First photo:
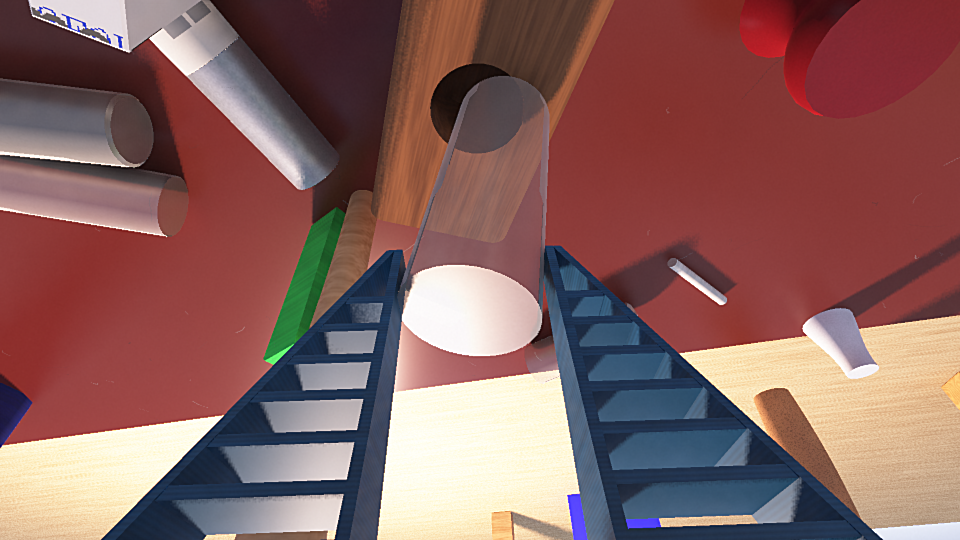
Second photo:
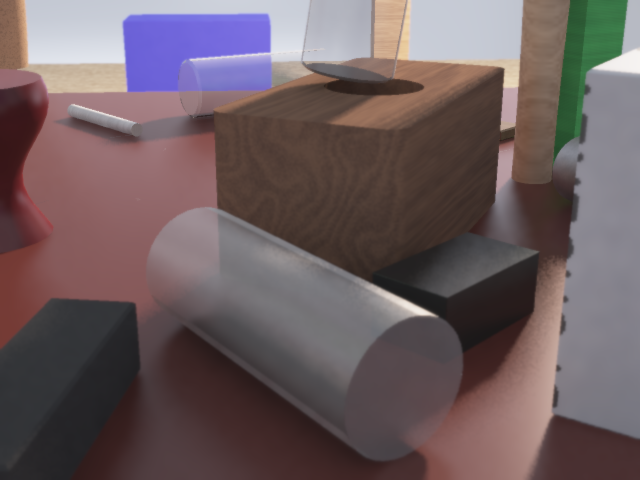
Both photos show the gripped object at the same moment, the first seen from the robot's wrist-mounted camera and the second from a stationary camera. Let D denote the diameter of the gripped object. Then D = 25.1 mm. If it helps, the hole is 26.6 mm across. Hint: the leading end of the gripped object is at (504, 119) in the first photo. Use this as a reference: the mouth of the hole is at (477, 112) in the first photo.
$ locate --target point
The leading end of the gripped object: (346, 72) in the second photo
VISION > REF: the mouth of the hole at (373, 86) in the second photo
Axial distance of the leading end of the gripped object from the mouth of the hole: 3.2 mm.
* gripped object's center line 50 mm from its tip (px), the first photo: (482, 241)
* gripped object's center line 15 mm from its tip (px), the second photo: (356, 15)
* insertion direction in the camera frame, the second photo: [0.00, 0.94, 0.34]
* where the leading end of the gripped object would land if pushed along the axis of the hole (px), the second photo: (346, 84)
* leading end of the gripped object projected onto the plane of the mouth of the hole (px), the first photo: (503, 114)
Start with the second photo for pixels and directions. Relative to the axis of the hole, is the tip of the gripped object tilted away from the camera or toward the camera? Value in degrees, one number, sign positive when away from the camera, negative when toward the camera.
1
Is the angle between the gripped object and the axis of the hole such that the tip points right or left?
left
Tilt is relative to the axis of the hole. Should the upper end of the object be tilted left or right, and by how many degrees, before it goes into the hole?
Left, 9 degrees
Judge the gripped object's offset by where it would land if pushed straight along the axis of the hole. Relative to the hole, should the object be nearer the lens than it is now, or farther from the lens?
Nearer
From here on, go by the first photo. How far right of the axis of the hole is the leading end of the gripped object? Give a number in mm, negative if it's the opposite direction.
7.3
